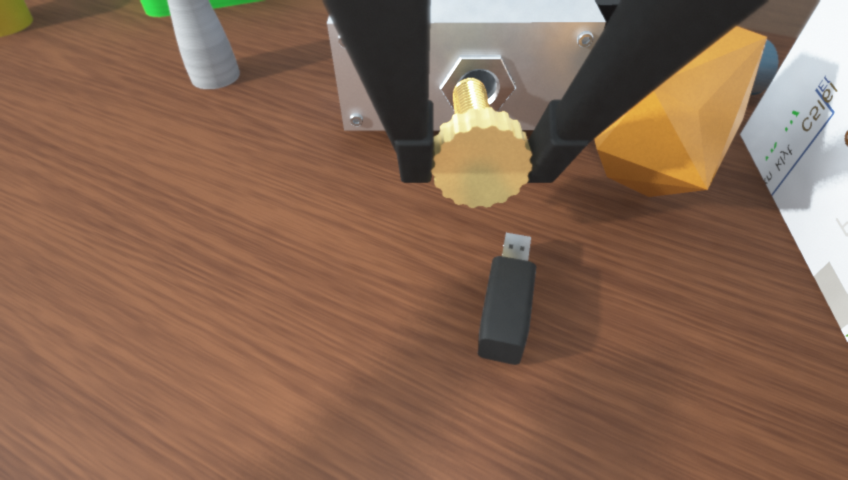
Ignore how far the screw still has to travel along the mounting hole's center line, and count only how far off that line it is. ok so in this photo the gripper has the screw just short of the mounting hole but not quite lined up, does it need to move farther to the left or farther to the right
farther to the right
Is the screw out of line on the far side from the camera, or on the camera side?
On the camera side, 2.0 mm.
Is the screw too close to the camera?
Yes.
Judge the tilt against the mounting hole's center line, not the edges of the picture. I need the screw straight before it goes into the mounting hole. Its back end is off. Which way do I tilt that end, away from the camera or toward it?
Away from the camera.
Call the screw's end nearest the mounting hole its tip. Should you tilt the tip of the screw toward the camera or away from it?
toward
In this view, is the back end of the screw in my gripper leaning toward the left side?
No
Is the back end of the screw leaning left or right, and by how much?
Right, 1.7°
